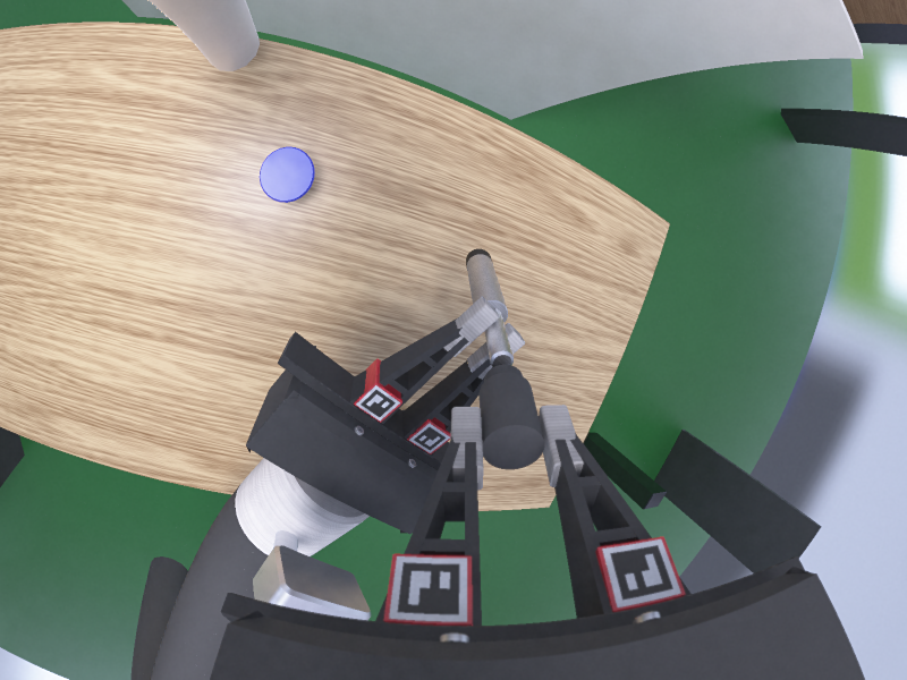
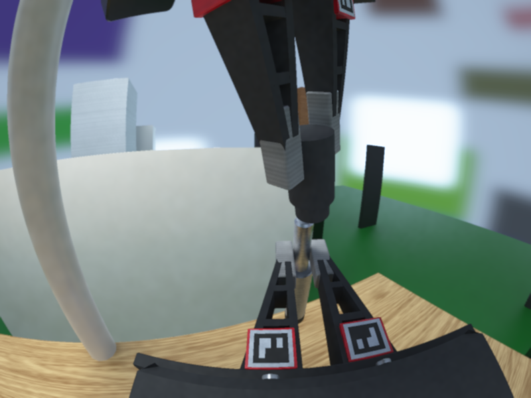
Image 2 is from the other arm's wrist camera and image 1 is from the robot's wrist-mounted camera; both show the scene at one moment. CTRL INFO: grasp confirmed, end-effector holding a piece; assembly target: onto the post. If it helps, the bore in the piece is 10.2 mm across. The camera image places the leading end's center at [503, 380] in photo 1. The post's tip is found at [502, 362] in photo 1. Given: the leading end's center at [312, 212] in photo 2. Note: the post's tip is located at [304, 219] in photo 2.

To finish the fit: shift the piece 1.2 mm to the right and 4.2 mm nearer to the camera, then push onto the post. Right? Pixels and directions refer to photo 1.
Not yet. Swing the piece's tail end 2 degrees to the right and 6 degrees further from the camera, pivoting on its leading end. Then make that move, and push it straight on.
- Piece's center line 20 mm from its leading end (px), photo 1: [508, 412]
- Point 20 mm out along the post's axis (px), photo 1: [509, 394]
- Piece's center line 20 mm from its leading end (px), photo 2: [310, 175]
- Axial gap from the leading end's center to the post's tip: 6.7 mm
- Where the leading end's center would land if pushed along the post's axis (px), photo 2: [311, 223]
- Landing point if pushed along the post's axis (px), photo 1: [501, 370]
